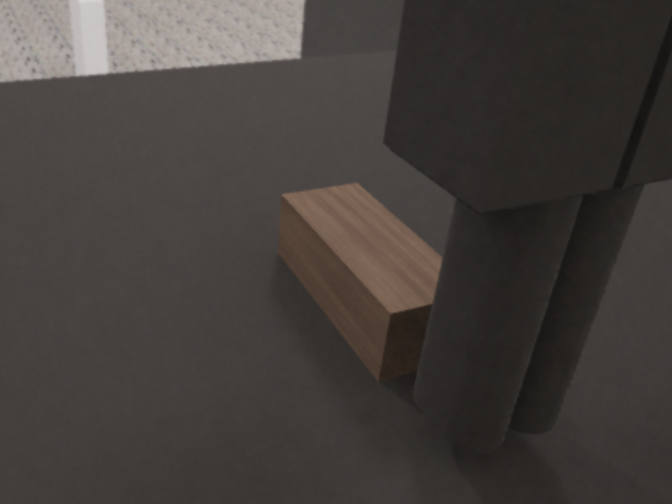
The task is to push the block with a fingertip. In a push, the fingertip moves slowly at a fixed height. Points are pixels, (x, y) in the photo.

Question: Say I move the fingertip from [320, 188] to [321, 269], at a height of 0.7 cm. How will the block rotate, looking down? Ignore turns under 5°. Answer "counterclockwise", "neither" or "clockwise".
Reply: counterclockwise
